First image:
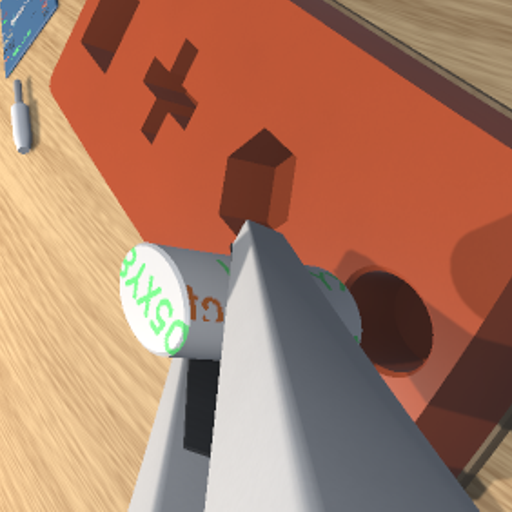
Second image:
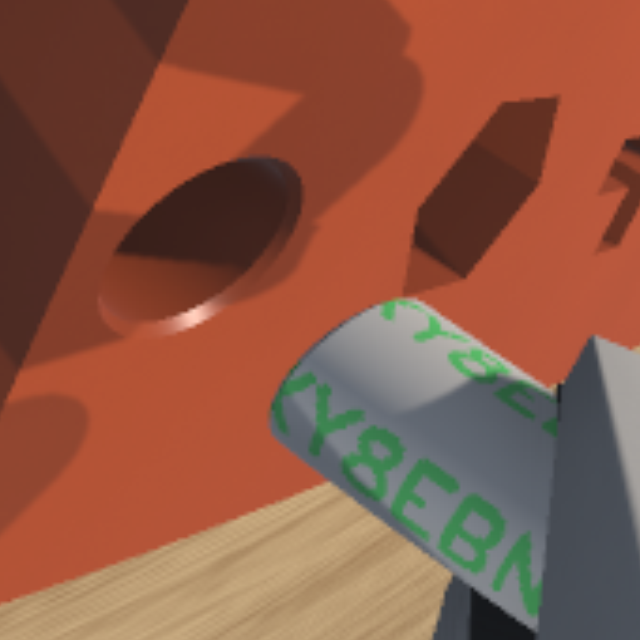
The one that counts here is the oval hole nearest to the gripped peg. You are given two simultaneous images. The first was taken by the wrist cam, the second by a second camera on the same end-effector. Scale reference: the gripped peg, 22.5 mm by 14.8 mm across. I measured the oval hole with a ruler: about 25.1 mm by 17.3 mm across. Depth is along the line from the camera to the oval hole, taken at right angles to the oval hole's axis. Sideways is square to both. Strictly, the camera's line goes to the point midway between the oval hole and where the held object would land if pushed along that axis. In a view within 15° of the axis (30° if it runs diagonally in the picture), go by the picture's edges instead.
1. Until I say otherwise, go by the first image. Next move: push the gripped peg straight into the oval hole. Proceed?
Yes. It's lined up and straight, so guide it straight in.
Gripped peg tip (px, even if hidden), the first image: (323, 313)
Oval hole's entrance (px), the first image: (384, 320)
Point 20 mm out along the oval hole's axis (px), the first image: (308, 317)
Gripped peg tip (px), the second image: (348, 367)
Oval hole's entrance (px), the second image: (206, 248)
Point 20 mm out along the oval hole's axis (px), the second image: (381, 381)
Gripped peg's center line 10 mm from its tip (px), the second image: (442, 436)
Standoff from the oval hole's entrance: 16.8 mm
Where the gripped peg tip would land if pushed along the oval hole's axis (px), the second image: (203, 256)
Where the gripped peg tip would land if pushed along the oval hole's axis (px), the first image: (386, 316)
